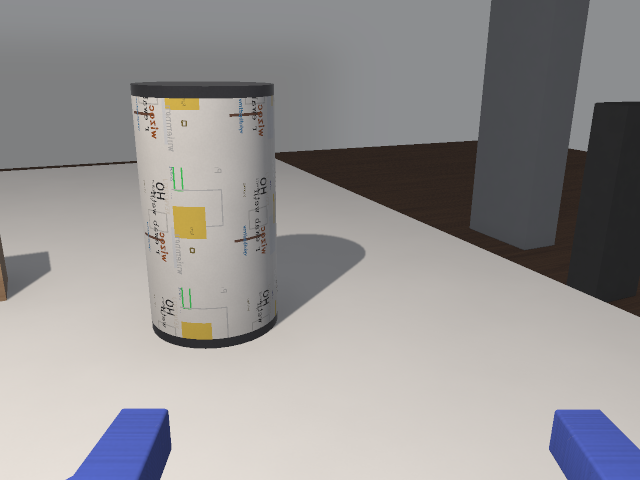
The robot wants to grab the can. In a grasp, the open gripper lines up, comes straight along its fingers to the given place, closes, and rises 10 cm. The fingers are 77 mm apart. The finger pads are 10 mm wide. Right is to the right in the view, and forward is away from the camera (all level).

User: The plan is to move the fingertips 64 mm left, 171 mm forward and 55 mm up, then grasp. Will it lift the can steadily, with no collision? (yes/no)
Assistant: yes

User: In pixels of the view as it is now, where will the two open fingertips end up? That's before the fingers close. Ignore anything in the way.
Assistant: (118, 97) and (283, 98)

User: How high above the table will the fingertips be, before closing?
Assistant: 116 mm

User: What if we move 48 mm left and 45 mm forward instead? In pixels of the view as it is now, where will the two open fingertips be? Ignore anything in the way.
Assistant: (40, 325) and (316, 326)

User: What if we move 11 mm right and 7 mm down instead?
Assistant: (225, 457) and (600, 457)

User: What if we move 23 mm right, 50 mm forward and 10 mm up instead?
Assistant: (295, 289) and (566, 290)

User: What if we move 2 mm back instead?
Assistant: (167, 435) and (555, 436)

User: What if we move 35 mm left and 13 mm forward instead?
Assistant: (28, 391) and (372, 392)

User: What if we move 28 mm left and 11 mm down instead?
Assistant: (39, 473) and (411, 473)

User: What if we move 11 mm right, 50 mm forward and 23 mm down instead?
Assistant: (256, 390) and (511, 391)
